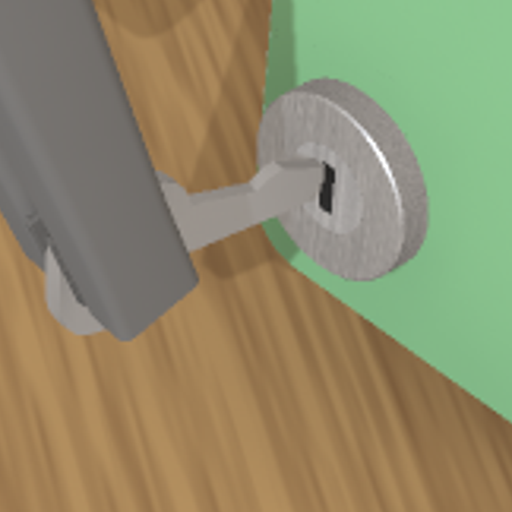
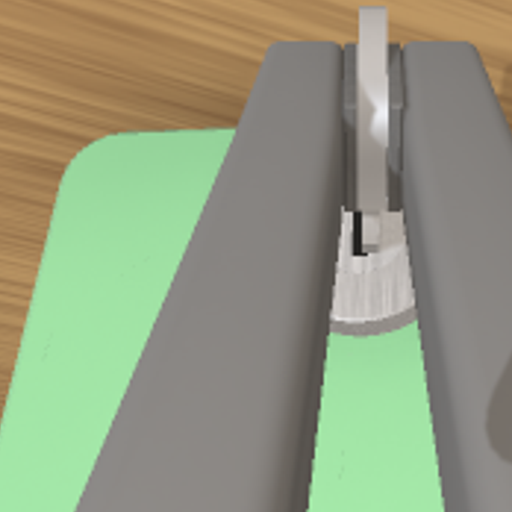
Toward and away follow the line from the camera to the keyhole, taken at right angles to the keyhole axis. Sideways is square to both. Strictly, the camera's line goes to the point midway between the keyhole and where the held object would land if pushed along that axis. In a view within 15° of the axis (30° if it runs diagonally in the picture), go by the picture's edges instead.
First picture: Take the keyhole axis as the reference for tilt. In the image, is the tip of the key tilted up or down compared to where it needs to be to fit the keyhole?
down
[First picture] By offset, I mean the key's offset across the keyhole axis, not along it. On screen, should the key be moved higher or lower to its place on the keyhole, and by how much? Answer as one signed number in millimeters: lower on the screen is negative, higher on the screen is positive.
-3 mm
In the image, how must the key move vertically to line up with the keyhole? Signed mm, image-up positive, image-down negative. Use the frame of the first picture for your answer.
-3 mm
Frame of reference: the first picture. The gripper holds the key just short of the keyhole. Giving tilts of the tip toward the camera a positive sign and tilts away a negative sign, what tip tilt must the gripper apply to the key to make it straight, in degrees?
-4.4°
